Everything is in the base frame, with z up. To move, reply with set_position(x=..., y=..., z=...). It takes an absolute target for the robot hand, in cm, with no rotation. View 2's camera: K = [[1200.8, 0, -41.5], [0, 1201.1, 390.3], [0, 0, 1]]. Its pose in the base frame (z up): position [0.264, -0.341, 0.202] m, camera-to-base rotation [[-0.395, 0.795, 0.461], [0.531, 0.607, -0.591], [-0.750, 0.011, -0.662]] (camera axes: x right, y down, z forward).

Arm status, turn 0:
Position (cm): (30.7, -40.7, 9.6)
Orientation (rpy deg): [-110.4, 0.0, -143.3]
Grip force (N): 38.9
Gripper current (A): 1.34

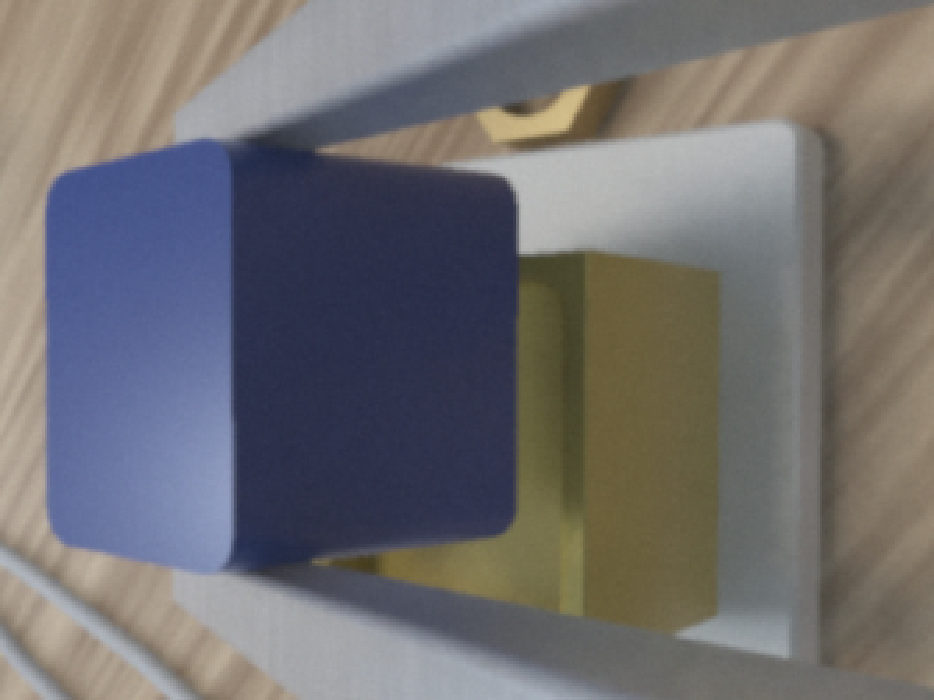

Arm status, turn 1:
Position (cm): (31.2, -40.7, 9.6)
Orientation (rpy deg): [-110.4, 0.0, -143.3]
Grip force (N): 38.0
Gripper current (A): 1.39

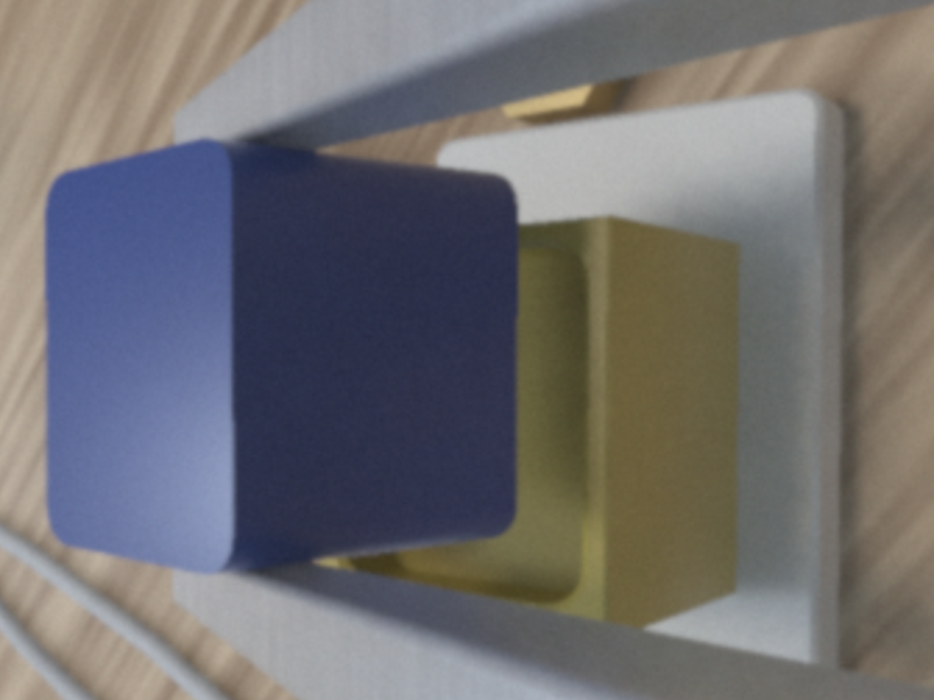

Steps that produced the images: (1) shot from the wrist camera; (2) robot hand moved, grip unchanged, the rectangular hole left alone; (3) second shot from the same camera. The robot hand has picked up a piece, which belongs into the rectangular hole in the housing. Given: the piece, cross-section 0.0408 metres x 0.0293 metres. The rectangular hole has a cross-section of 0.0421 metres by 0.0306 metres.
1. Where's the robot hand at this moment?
(31.2, -40.7, 9.6)
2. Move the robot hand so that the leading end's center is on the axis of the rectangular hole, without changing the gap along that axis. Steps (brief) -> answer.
Now at (31.2, -40.7, 9.6)
Move by (0.6, 0.5, 0.0)
x: 31.2 + 0.6 = 31.8
y: -40.7 + 0.5 = -40.2
z: 9.6 + 0.0 = 9.6
Answer: set_position(x=31.8, y=-40.2, z=9.6)
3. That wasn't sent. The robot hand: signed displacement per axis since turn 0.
(0.5, 0.0, 0.0)
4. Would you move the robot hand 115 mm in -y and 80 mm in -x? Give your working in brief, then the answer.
Now at (31.2, -40.7, 9.6)
Move by (-8.0, -11.5, 0.0)
x: 31.2 - 8.0 = 23.2
y: -40.7 - 11.5 = -52.2
z: 9.6 + 0.0 = 9.6
Answer: set_position(x=23.2, y=-52.2, z=9.6)
